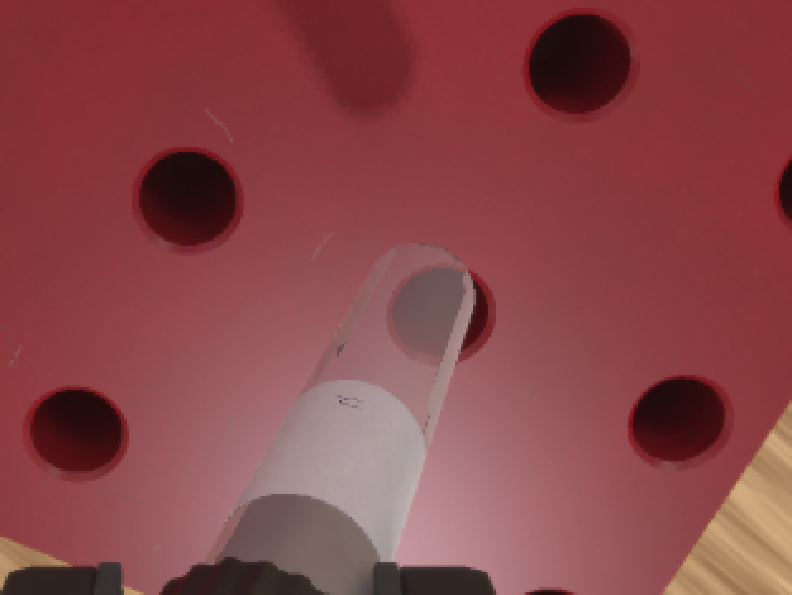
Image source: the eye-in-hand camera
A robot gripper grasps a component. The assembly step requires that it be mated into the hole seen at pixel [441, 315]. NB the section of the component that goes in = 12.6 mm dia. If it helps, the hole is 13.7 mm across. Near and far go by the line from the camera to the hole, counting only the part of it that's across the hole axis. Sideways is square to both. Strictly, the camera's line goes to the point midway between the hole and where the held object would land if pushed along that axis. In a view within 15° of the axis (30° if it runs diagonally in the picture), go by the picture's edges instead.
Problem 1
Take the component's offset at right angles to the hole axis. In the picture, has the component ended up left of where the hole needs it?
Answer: Yes
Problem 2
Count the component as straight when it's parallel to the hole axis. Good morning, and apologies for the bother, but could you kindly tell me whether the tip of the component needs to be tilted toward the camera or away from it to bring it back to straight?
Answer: Toward
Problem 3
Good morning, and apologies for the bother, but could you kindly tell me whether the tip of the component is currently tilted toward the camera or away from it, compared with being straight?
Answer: Away
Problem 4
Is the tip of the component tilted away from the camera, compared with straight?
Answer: Yes
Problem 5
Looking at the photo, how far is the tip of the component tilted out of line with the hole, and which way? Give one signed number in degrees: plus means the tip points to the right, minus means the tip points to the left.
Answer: 14.8°
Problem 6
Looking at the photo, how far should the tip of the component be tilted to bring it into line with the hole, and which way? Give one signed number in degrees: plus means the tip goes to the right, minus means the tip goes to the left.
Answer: -14.8°
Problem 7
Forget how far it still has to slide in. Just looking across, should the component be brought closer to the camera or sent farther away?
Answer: farther away
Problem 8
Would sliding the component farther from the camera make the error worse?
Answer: No
